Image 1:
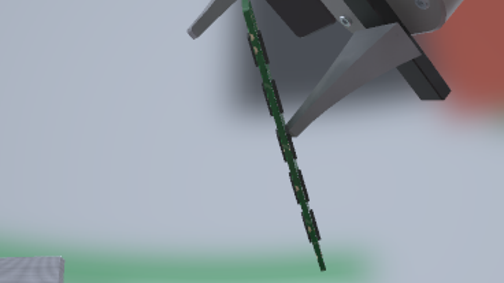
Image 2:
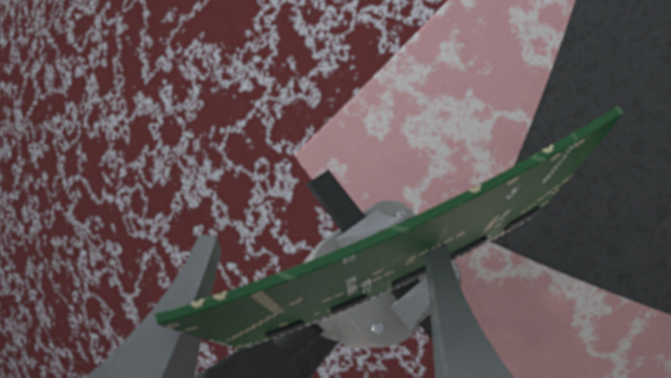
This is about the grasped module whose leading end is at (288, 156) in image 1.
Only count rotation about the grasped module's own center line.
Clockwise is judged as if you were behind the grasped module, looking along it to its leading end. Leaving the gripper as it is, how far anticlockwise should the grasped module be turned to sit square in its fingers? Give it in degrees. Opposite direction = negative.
-25

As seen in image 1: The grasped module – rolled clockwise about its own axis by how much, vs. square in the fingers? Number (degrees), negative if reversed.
+25
